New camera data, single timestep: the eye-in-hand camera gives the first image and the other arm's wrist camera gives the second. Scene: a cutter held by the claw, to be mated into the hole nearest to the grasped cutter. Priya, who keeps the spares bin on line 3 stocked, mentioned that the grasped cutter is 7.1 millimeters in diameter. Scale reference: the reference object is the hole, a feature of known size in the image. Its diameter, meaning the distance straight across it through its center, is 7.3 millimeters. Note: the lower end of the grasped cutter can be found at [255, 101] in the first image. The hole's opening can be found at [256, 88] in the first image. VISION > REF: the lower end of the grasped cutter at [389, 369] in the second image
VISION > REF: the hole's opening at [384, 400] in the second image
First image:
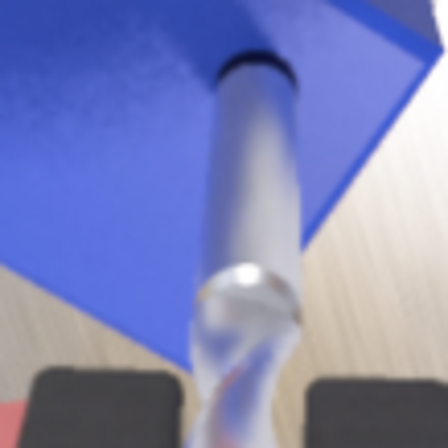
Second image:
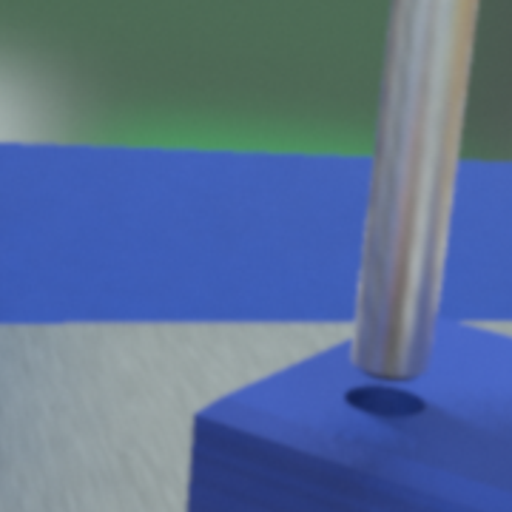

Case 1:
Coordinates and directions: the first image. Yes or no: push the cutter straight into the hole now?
Yes. It's lined up and straight, so slide it straight in.
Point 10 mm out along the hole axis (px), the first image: [255, 134]
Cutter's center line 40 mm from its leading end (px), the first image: [246, 347]
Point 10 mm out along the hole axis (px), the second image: [397, 293]
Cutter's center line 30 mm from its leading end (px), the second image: [431, 26]
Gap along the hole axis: 2.9 mm
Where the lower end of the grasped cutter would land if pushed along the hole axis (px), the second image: [385, 400]
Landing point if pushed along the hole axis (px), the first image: [255, 88]
